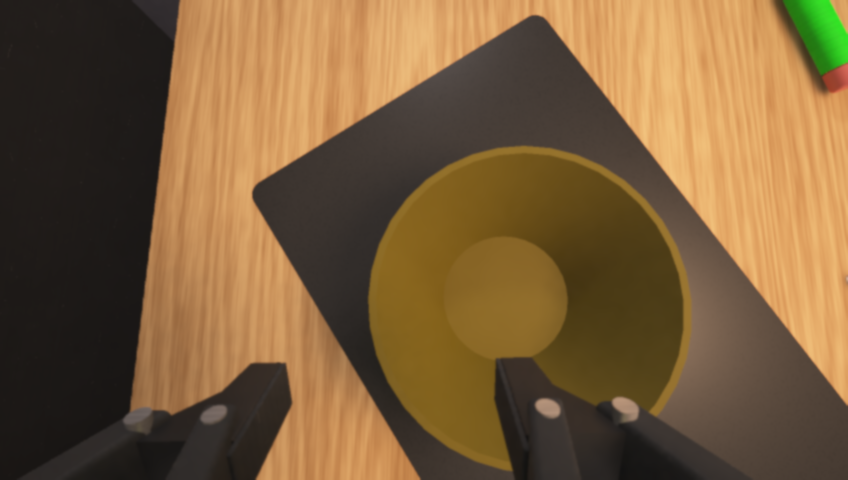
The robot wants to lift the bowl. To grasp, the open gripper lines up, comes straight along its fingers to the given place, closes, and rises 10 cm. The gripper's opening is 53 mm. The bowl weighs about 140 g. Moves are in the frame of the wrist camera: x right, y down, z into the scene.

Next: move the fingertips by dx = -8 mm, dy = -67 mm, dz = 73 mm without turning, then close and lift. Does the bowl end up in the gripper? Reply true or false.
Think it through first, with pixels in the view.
Open fingertips: [330, 175] and [445, 172]
Their height above the table: 60 mm
Way in: clear.
Between the pads: nothing. They close 4 mm short of it.
Answer: false

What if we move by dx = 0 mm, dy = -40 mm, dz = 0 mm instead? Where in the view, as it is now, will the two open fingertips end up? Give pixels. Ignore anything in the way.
[289, 227] and [494, 222]

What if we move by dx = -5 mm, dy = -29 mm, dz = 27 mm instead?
[304, 265] and [462, 261]

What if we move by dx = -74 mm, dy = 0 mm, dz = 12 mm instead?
[53, 366] and [233, 362]

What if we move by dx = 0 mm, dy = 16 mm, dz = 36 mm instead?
[326, 387] and [475, 384]

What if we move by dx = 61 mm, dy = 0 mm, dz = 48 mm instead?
[490, 334] and [626, 331]

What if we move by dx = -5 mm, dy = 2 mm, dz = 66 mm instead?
[333, 328] and [454, 325]

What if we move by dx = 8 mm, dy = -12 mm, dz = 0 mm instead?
[319, 335] and [524, 331]
